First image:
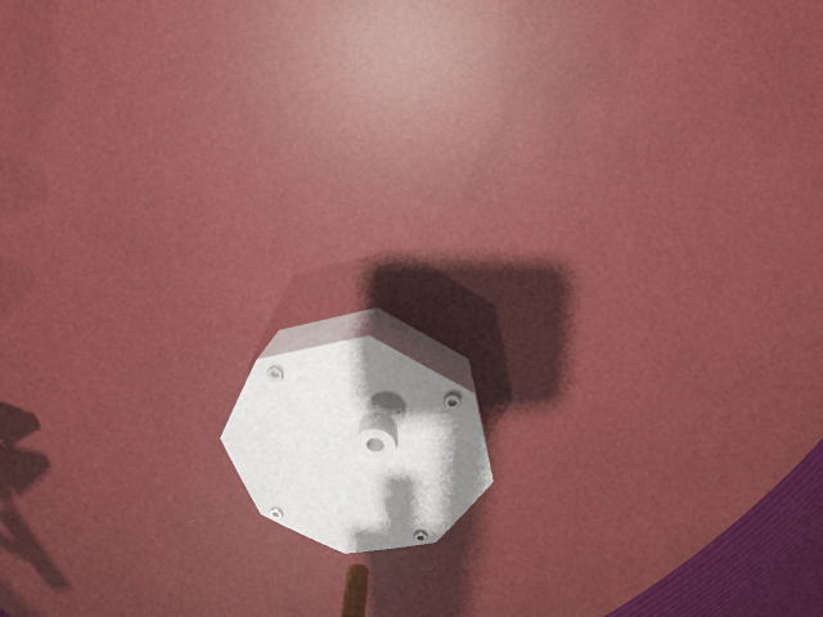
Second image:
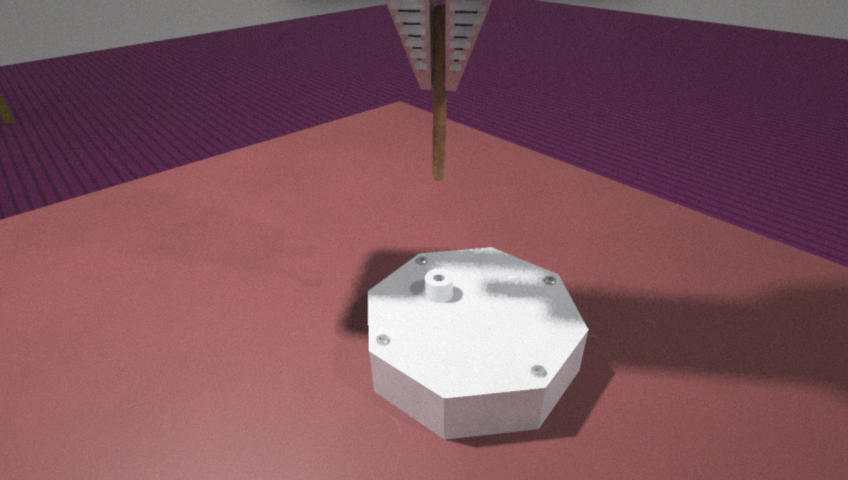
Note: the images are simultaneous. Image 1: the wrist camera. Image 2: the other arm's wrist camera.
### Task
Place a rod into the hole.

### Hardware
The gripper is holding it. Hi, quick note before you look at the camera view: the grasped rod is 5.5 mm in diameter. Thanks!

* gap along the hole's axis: 54.4 mm
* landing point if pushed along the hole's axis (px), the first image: (377, 445)
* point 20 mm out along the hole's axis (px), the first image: (368, 483)
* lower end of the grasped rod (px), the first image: (358, 567)
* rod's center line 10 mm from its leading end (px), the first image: (354, 599)
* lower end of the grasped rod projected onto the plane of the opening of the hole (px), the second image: (439, 276)
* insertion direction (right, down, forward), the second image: [0.03, 0.83, 0.56]
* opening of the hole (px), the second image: (439, 277)
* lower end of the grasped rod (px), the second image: (438, 178)
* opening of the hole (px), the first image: (375, 445)

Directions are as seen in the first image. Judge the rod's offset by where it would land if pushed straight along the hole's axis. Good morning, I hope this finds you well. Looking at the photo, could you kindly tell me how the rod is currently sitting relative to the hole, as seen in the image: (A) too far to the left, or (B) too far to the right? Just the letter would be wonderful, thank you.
B

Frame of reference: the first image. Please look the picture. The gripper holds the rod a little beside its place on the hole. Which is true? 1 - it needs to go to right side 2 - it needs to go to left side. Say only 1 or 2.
2
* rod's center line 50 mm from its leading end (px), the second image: (440, 60)
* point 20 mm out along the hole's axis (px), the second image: (438, 244)

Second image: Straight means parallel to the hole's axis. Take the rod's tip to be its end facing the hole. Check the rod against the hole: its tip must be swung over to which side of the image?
Right
